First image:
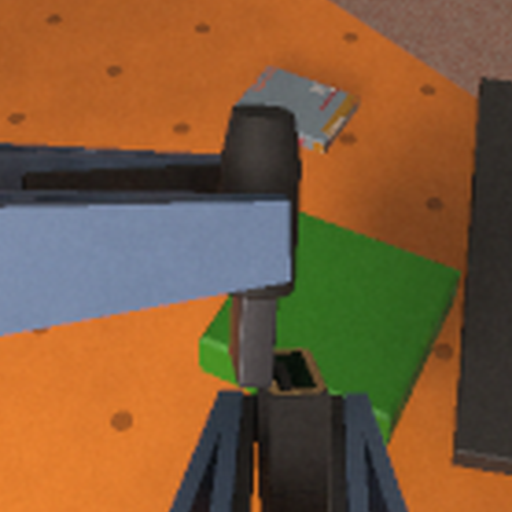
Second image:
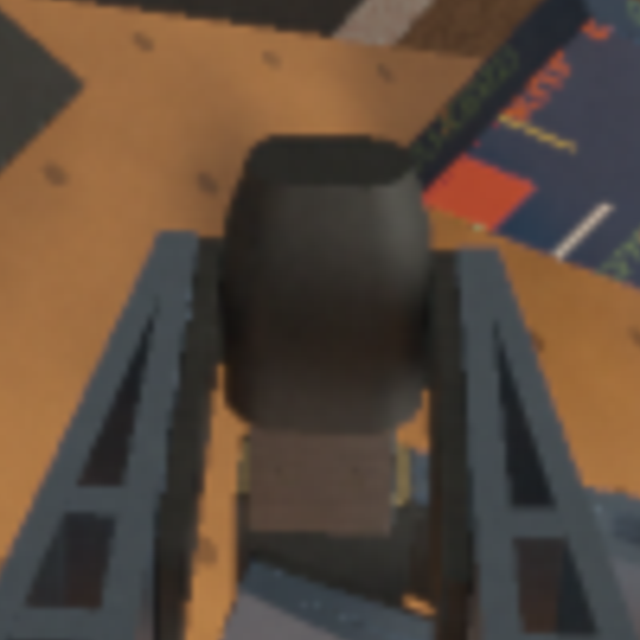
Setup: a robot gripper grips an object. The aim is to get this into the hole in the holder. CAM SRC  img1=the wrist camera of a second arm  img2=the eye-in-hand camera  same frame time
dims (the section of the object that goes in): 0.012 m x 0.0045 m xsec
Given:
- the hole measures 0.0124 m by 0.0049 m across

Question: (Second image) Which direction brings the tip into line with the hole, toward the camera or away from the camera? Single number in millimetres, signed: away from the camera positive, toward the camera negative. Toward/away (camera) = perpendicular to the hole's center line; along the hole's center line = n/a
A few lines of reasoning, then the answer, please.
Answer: The second image: tip at [319, 514], hole at [325, 469]
The first image: tip at [250, 370], hole at [291, 370]
Let g be the gap along the axis, d the offset away from the second image's camera, and s the offset to the right in the second image
s ≈ -0.3 mm
In the second image it looks -3.5 mm out along the axis: 0.7 g + 0.71 d = -3.5
In the first image it looks -5.3 mm across the axis (right is positive): 0.99 d + 0.14 s = -5.3
Solving: g = 0.4 mm, d = -5.3 mm
Answer: +5.3
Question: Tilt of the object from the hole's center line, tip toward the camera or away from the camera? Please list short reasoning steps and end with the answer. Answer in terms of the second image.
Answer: If it were straight, the object would be seen about 43° from end-on
It's seen about 47° from end-on
Its back end leans 47 - 43 = 4° away from the camera, so its tip points toward the camera
Answer: Toward
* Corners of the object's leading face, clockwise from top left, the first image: [228, 353], [261, 353], [273, 387], [237, 388]
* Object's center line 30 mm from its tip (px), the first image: [261, 145]
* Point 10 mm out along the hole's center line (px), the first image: [289, 298]
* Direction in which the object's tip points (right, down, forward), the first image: [-0.05, 0.99, 0.14]
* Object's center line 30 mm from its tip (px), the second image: [327, 208]
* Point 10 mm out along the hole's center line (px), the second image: [329, 380]
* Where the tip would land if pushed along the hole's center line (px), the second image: [319, 518]
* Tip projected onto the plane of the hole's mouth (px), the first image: [250, 372]
